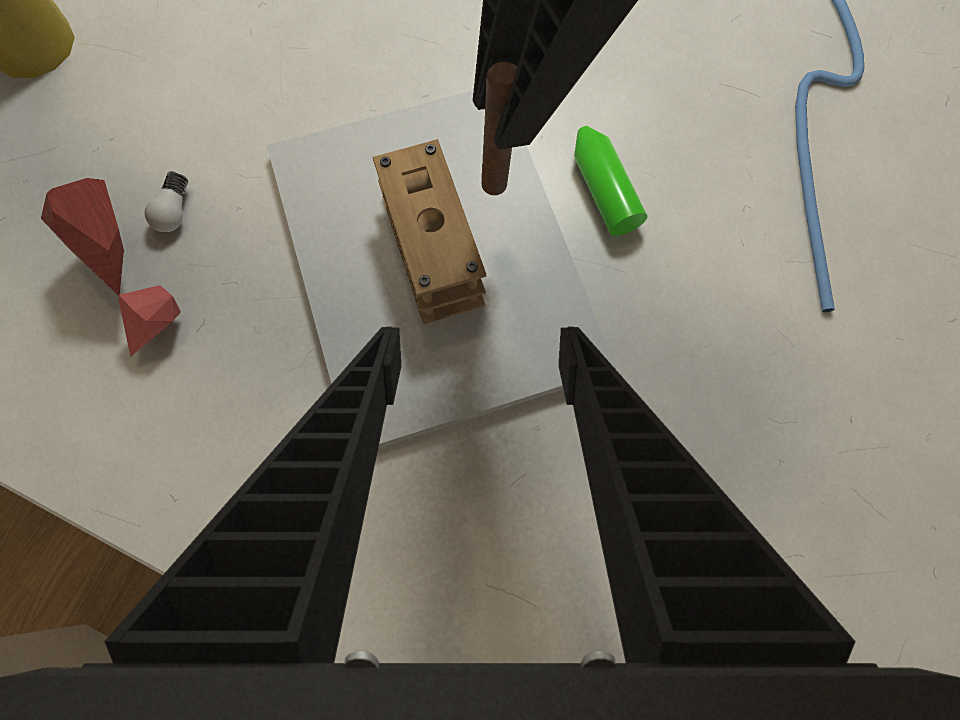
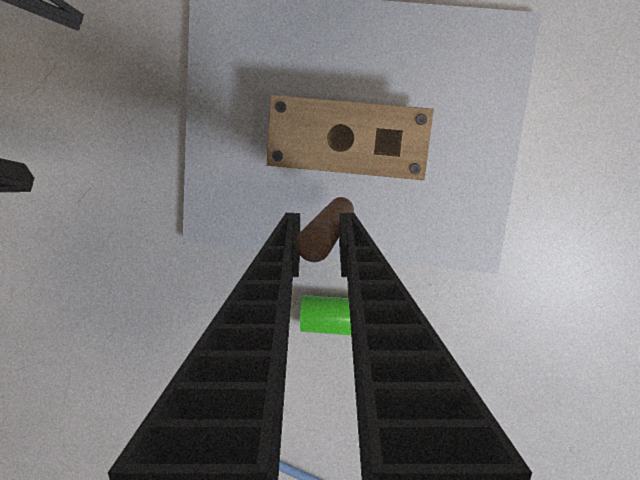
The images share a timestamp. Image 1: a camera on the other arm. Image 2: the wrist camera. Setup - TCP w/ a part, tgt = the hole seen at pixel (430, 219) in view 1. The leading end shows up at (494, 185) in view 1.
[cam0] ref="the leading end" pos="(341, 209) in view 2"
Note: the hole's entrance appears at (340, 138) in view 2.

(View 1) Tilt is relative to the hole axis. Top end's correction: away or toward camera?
away

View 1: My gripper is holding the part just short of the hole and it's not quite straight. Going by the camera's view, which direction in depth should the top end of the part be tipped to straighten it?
Away from the camera

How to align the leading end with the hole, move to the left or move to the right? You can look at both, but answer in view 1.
left

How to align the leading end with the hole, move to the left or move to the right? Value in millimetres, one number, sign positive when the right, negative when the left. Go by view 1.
-31

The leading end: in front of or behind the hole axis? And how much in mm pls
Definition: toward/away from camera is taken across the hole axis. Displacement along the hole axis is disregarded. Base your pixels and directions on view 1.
behind, 13 mm

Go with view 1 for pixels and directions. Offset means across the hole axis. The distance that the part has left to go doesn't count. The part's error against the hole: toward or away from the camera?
Away

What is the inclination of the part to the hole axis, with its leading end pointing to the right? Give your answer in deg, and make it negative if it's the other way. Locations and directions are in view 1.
-1

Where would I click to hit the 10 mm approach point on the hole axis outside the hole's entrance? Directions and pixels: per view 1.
(429, 209)

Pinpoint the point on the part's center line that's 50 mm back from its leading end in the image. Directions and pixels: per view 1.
(499, 127)

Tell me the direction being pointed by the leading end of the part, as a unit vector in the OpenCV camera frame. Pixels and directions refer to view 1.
[-0.02, 0.21, 0.98]

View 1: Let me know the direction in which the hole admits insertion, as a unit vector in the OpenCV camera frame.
[-0.01, 0.29, 0.96]

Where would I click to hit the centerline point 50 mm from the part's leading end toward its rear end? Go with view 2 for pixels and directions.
(327, 227)

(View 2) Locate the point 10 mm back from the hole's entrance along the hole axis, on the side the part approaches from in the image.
(339, 139)

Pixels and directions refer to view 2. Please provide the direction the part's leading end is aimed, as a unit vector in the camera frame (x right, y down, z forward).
[0.15, -0.20, 0.97]

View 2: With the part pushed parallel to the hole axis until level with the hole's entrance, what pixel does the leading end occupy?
(342, 206)

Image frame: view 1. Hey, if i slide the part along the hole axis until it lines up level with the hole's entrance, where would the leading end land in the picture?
(493, 194)
